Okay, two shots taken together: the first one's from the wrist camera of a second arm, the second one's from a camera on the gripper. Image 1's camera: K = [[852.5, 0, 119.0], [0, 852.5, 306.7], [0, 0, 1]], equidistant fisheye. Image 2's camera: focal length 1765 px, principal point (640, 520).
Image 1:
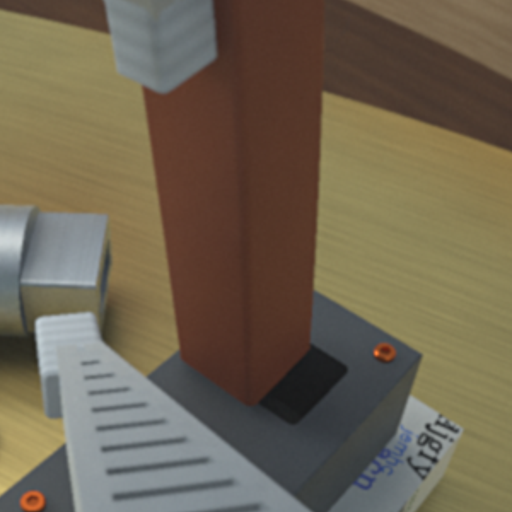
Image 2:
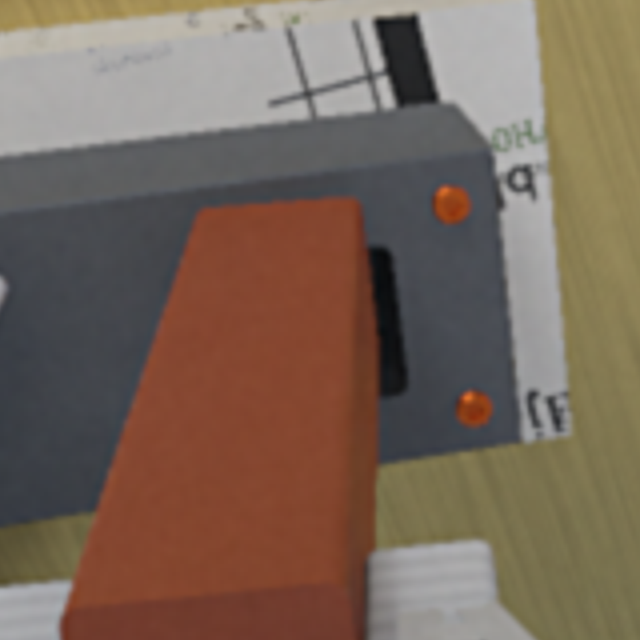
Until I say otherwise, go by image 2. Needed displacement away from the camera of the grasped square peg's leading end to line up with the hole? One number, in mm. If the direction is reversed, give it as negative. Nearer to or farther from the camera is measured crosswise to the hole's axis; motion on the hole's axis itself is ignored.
7.4
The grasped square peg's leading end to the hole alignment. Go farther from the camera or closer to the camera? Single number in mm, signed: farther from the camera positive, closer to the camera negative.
7.4
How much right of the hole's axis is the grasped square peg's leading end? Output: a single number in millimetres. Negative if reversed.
-1.8
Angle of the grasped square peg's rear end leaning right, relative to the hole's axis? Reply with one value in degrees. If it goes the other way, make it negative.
-7.6
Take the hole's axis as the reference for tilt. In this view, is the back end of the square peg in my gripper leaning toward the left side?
Yes
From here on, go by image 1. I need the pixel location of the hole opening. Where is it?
(284, 371)
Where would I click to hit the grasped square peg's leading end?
(245, 351)
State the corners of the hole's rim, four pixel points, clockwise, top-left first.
(215, 374), (275, 321), (351, 368), (293, 427)
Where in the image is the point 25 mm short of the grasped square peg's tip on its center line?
(241, 257)
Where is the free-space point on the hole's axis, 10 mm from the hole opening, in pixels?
(290, 333)
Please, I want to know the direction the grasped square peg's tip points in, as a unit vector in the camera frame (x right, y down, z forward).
[0.14, 0.62, 0.77]
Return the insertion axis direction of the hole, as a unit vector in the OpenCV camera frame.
[0.04, 0.70, 0.71]
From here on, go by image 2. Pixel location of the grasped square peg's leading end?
(288, 281)
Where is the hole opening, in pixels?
(322, 331)
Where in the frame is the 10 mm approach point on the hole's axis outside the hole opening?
(331, 361)
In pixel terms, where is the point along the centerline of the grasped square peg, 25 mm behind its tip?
(276, 362)
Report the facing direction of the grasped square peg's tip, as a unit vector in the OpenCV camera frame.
[-0.13, -0.43, 0.89]
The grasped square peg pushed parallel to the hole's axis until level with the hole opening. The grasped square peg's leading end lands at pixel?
(286, 274)
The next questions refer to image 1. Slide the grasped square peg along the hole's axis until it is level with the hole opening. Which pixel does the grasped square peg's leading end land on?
(244, 360)
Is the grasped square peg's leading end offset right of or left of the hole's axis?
left
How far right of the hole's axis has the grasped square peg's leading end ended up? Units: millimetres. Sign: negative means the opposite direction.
-7.4
